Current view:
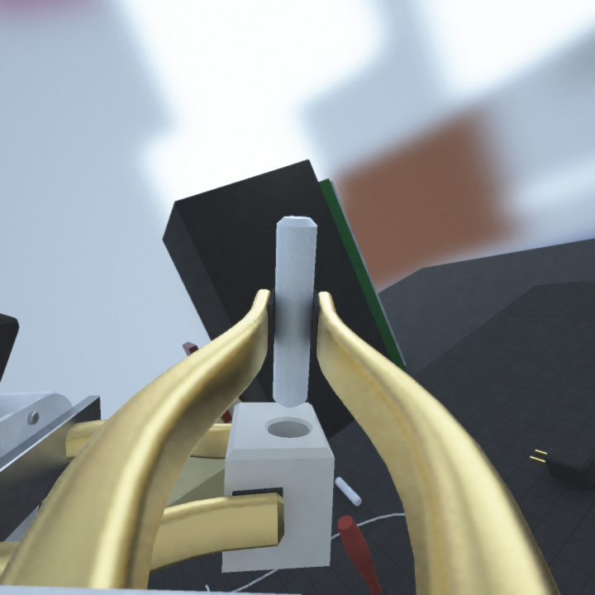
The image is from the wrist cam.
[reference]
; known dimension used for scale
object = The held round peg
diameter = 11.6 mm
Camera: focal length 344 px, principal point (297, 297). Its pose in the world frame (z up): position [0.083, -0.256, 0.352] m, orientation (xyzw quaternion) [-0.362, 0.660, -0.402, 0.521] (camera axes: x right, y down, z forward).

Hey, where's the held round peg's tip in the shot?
(289, 401)
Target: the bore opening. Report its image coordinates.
(288, 426)
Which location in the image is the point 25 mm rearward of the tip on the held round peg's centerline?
(292, 333)
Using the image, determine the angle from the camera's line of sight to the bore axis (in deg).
66.4
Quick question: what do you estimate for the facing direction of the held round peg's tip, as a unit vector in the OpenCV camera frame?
[-0.04, 0.95, 0.32]
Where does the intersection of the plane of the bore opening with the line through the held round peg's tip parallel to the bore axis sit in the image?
(288, 433)
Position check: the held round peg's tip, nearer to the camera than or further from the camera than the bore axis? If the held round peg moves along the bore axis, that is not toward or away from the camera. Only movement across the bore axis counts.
Nearer
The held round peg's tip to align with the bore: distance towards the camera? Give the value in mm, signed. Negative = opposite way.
-5.6
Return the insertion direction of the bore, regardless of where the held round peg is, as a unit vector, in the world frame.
[0.00, 0.44, -0.90]
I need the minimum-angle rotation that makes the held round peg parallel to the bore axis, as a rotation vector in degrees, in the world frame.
[3, 14, 7]
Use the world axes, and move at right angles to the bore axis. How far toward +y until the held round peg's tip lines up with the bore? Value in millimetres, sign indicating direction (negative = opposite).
-0.8
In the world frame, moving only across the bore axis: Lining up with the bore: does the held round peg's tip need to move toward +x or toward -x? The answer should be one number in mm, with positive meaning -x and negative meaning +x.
-5.6
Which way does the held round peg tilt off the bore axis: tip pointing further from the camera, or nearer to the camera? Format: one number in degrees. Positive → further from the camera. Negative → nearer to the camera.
+15.4
